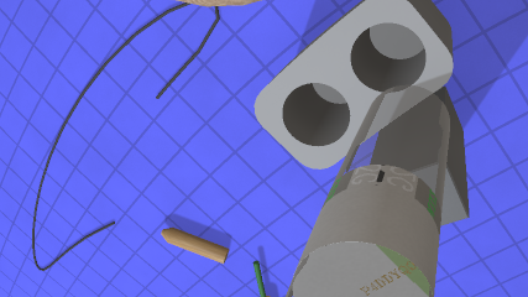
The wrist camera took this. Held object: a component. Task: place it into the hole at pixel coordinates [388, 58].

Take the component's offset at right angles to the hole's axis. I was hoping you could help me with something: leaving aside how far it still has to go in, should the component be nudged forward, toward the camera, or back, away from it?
forward

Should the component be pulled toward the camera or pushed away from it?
pulled

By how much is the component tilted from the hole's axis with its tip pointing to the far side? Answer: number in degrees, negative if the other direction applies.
-1

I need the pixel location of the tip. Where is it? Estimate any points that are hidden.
[408, 122]

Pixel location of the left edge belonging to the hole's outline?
[351, 50]

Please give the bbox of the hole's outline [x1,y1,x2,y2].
[350, 22, 426, 92]

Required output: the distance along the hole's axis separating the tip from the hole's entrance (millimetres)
31 mm

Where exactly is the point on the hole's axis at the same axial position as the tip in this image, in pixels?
[377, 83]

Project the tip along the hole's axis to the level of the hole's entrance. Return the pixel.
[414, 92]

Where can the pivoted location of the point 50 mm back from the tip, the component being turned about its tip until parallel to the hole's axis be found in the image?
[395, 203]
